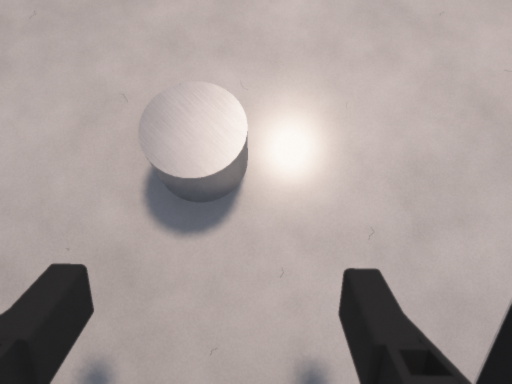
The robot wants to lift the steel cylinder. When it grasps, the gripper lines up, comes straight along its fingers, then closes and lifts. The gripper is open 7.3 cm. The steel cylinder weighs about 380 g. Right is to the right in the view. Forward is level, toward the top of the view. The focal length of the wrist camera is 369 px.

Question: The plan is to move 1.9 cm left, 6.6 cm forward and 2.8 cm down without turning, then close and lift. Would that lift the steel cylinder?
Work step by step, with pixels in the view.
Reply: Open fingertips: (95, 131) and (269, 135)
Their height above the table: 2.6 cm
Way in: clear.
The fingers overlap it by 1.4 cm from their tips.
Width at the pads: 4.3 cm
Once gripped, the pads press on it head-on.
Weight: about 380 g
Center of mass: (198, 144)
The pads can hold that.
Answer: Yes.

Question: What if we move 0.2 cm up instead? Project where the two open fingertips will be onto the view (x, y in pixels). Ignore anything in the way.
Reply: (87, 288) and (341, 292)

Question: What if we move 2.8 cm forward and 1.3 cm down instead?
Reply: (117, 210) and (326, 213)

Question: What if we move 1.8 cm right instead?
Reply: (153, 289) and (401, 292)

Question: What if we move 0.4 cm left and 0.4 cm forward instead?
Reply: (78, 273) and (324, 277)

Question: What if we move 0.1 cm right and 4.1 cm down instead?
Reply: (134, 296) and (318, 299)

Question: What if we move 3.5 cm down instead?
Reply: (128, 295) and (319, 298)
